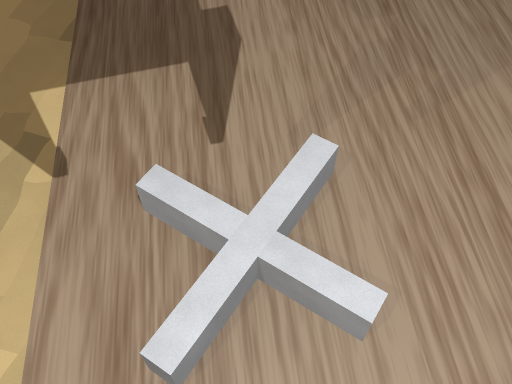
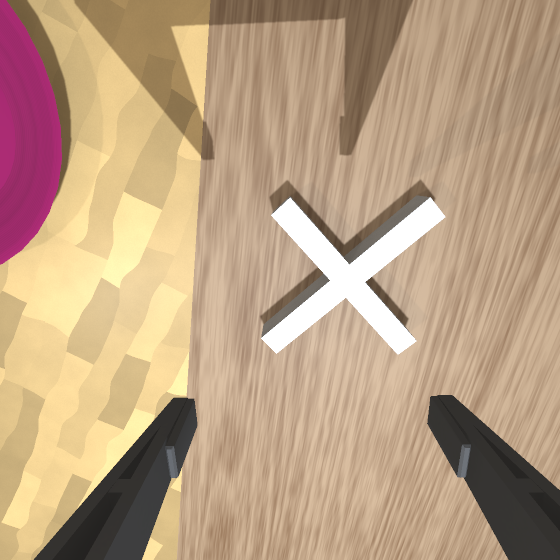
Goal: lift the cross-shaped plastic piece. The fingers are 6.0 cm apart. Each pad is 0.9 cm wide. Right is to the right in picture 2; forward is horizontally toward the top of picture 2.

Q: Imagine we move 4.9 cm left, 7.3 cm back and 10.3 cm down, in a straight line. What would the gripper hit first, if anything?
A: Nothing
